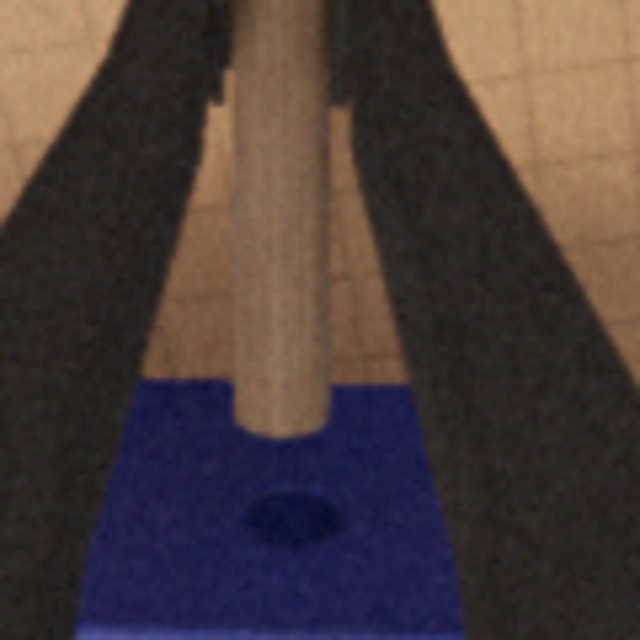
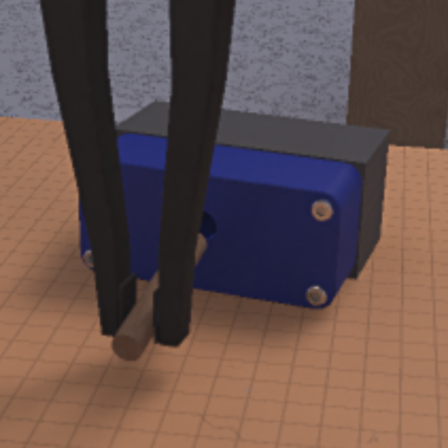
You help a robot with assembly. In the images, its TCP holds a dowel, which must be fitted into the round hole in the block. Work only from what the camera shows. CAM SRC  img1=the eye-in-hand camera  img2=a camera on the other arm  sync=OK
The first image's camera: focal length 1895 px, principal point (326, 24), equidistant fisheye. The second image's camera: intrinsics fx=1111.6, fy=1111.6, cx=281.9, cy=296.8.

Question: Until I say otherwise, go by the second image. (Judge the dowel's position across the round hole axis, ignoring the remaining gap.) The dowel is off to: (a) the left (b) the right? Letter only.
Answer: b
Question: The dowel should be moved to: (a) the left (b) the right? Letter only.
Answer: a
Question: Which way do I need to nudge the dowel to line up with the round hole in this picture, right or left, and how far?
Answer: Left, 1.3 mm
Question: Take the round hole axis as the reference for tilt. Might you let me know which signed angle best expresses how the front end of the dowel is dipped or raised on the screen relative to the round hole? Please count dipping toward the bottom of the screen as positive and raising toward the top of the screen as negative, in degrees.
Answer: -10°
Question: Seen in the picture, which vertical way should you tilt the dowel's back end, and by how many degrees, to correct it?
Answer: Up, 10°
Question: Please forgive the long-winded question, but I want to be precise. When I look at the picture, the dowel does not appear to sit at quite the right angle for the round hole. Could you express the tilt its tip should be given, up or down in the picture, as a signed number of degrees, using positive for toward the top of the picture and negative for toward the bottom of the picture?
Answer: -10°
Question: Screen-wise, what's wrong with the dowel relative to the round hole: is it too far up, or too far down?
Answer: It's too far down on the screen.
